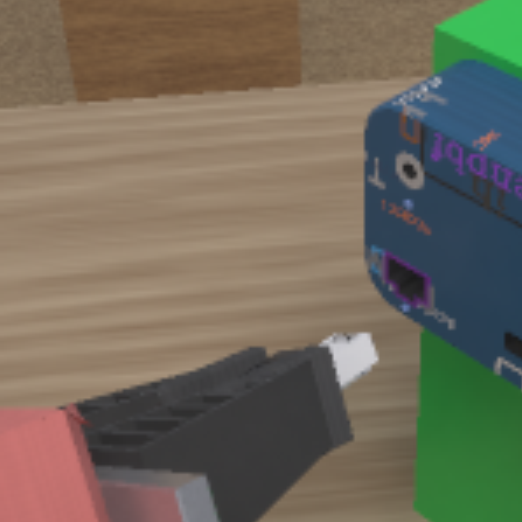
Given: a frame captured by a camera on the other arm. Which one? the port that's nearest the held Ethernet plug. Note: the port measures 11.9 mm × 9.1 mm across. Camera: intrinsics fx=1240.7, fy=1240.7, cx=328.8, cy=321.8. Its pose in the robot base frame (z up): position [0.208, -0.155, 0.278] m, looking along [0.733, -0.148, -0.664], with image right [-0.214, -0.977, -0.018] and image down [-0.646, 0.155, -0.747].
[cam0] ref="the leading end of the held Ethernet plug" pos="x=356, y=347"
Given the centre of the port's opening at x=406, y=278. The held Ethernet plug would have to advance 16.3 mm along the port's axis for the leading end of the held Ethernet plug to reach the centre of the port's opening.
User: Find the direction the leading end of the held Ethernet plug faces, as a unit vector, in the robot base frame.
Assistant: [0.59, -0.80, -0.12]
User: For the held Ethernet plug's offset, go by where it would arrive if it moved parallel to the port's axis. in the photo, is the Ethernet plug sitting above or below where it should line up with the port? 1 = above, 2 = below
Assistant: 2
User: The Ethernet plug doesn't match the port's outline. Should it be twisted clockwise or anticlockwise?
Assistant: clockwise
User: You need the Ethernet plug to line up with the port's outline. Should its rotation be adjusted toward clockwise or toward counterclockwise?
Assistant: It should be adjusted toward clockwise.
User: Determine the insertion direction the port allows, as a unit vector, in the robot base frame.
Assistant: [0.53, -0.85, 0.00]
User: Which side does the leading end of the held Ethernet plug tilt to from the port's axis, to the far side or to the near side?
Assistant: Far side
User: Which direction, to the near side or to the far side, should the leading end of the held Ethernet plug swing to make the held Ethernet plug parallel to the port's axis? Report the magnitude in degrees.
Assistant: 8° to the near side
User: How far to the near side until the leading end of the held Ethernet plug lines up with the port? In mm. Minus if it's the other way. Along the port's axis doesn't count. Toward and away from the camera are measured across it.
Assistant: 7
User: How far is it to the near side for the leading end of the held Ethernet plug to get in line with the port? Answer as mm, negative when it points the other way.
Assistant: 7
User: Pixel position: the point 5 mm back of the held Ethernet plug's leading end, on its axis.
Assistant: x=341, y=356
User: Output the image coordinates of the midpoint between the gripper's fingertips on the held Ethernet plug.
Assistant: x=300, y=391
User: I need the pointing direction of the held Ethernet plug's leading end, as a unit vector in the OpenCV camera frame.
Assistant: [0.66, -0.42, 0.63]
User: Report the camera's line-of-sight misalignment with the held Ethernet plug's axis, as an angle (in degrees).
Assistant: 51
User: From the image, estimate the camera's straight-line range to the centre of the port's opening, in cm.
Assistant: 27.7 cm
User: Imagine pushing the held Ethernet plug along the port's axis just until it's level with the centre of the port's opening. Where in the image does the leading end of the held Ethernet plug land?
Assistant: x=406, y=312
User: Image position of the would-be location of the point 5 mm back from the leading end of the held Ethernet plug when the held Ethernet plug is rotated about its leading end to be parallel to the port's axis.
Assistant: x=340, y=358
